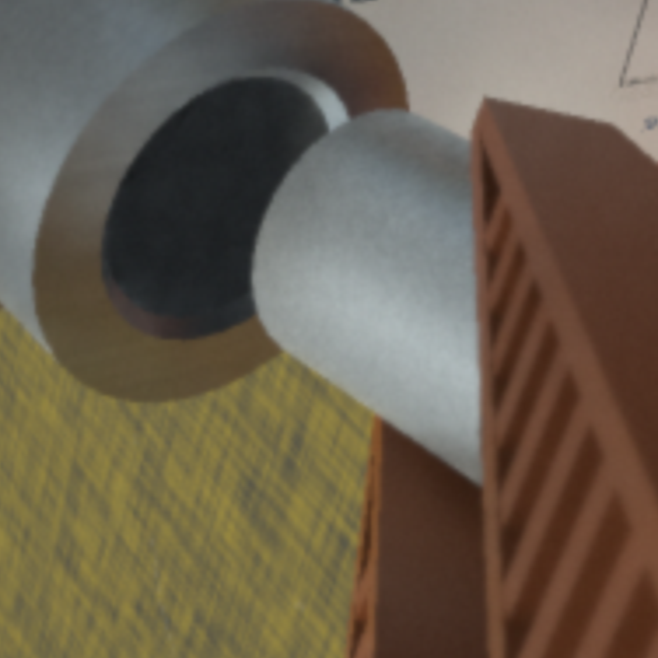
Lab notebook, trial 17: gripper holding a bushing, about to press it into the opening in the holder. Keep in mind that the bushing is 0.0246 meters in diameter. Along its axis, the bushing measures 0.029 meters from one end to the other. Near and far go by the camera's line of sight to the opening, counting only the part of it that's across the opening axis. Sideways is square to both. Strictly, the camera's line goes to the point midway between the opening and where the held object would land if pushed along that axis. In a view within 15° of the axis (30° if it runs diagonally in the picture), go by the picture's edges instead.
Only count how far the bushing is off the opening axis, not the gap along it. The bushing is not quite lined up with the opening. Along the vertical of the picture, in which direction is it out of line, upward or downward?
Upward

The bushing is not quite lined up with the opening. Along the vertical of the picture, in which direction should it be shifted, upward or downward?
Downward

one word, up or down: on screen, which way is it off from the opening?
up

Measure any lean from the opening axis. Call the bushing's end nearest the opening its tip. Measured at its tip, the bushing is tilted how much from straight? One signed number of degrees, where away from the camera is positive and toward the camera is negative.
+5°

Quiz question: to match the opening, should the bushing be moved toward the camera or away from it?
Toward it

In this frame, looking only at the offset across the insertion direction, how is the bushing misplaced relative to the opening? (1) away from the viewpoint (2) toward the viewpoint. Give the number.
1

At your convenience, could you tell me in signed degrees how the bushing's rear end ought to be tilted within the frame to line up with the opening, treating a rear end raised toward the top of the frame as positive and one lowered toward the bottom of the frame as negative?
-6°

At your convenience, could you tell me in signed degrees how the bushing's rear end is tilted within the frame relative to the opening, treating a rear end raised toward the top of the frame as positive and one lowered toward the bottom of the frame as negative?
+6°
